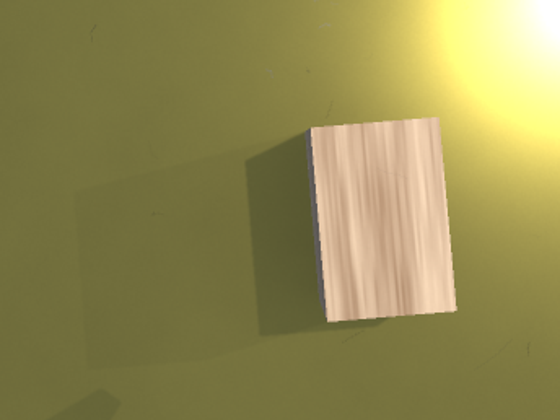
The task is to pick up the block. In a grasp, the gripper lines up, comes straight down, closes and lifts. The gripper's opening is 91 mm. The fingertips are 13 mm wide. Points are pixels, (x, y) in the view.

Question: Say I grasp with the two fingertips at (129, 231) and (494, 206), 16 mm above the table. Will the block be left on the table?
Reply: No.
